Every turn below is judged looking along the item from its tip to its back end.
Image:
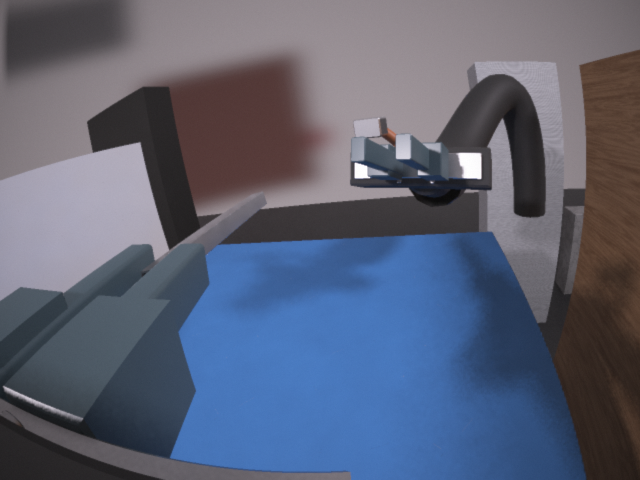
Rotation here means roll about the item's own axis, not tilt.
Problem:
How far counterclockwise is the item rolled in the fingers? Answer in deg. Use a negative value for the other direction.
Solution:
-15
